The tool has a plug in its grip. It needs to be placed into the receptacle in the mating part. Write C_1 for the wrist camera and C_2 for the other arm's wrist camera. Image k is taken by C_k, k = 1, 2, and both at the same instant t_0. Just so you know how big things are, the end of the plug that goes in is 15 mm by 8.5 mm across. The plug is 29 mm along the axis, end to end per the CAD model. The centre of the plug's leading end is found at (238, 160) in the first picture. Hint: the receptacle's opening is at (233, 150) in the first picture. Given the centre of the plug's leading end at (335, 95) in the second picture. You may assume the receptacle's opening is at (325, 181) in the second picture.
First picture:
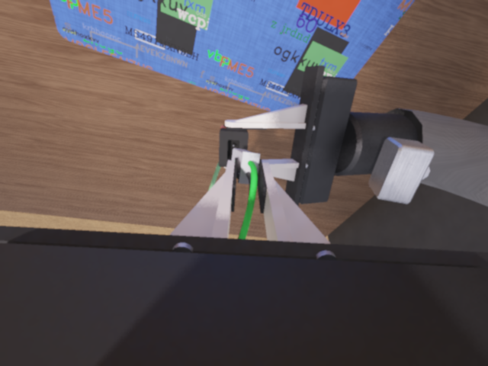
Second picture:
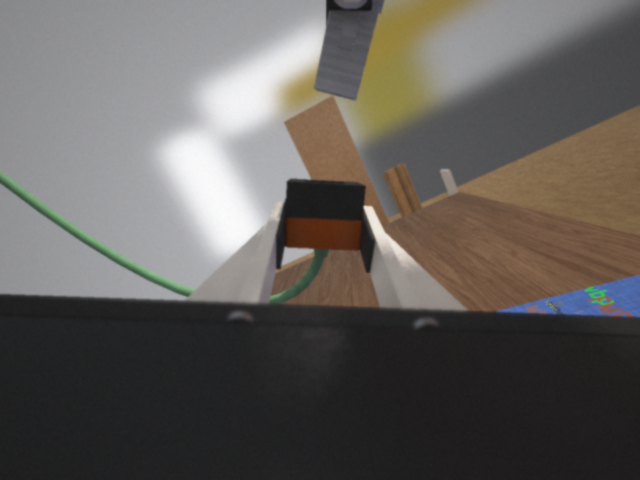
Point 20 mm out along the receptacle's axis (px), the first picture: (233, 158)
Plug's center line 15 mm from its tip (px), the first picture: (243, 164)
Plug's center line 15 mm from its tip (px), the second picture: (346, 45)
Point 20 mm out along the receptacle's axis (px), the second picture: (328, 126)
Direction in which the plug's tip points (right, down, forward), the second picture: [-0.23, 0.89, 0.39]
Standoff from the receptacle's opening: 30.3 mm
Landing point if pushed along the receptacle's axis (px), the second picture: (329, 182)
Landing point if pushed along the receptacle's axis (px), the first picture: (236, 148)

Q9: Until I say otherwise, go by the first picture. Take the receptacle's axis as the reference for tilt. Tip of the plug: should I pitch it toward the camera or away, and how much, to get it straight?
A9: Toward, 9°

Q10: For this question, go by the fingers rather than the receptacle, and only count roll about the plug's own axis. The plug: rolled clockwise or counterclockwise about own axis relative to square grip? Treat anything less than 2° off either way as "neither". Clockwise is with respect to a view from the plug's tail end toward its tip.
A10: Clockwise

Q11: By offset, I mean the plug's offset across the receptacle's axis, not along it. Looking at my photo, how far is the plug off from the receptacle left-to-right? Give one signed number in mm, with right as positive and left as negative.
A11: +2.8 mm

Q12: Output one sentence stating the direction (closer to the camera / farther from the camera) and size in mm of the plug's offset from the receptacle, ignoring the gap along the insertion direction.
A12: The plug is 1.3 mm closer to the camera.

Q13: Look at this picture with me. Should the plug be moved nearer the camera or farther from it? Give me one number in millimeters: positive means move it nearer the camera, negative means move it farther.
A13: -1.3 mm

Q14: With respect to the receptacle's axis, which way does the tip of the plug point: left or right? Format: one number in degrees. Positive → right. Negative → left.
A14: -11

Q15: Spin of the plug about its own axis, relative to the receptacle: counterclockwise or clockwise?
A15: Clockwise

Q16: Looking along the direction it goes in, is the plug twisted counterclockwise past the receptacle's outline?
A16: No.
